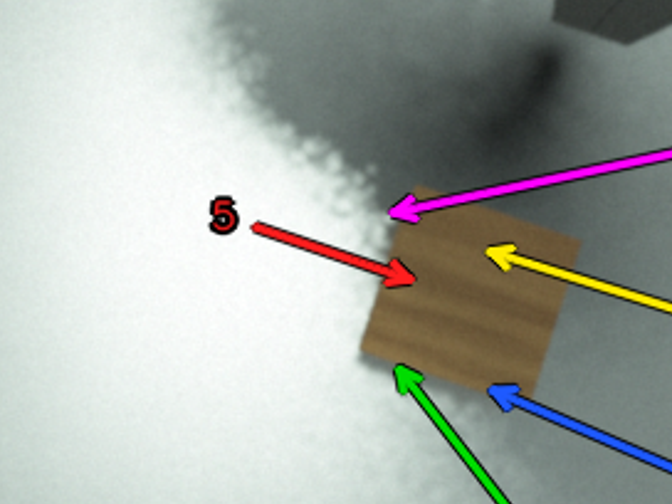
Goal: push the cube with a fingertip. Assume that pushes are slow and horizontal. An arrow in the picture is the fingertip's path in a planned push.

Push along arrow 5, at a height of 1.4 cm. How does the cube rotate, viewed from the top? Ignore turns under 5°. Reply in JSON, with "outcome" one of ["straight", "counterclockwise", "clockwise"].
{"outcome": "straight"}

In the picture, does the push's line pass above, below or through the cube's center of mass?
Through it

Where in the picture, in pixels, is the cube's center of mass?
(463, 297)

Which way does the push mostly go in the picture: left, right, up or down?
right

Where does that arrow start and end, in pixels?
From (256, 227) to (409, 279)
